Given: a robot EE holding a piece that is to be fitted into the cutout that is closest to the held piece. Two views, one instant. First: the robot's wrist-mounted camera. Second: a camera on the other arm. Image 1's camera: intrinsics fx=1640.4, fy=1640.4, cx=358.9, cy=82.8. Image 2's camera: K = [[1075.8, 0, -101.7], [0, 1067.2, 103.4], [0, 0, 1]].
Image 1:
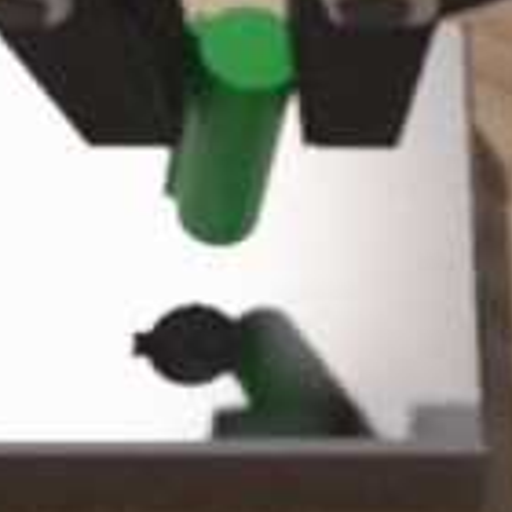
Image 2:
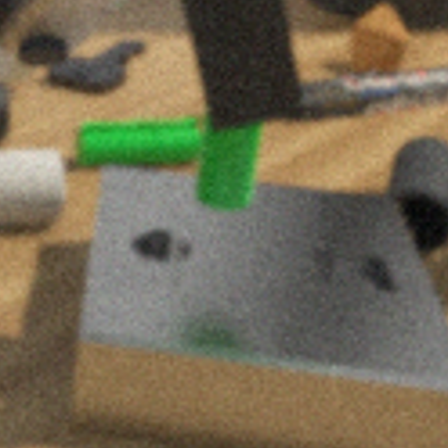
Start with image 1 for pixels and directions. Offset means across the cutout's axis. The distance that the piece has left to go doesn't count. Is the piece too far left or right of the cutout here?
right
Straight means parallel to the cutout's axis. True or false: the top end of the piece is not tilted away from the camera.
True
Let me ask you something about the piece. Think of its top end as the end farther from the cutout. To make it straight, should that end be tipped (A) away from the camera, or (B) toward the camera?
A
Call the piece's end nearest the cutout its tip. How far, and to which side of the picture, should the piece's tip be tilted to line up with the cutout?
10° to the right
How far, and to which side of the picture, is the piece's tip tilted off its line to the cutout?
10° to the left
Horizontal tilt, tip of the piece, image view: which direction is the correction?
Right
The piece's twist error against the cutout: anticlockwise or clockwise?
The twist error is clockwise.
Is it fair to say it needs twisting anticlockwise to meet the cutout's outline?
Yes
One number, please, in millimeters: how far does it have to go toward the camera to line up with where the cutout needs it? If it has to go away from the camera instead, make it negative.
+7.3 mm
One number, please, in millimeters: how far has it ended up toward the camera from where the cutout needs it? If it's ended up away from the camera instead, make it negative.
-7.3 mm
